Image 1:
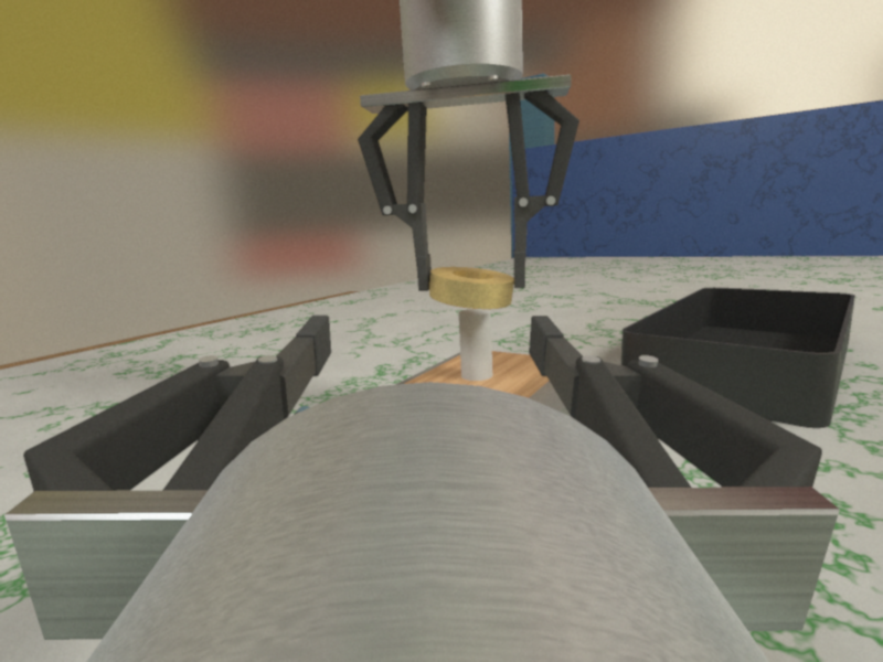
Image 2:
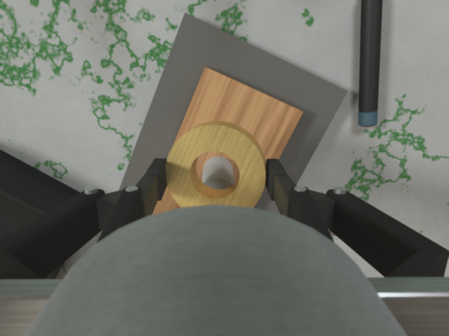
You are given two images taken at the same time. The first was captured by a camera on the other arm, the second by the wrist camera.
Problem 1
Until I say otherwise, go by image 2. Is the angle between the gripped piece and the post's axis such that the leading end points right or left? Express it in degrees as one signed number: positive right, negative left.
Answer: 9

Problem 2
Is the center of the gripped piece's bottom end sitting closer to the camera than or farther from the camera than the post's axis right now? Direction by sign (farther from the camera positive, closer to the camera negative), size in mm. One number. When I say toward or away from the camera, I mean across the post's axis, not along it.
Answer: -21.2

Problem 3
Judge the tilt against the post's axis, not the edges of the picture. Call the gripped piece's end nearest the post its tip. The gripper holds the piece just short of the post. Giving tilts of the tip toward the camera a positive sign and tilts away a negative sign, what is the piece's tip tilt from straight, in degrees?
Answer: -3°
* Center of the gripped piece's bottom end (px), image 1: [470, 298]
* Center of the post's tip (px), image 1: [474, 311]
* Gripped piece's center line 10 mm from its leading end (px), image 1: [471, 282]
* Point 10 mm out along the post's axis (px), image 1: [473, 296]
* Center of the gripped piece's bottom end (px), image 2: [218, 167]
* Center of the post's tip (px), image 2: [218, 194]
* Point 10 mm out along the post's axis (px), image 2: [218, 201]
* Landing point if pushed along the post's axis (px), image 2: [218, 160]
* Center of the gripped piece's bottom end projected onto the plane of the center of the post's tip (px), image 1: [471, 318]

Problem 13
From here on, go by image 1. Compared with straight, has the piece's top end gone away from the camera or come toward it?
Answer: Toward
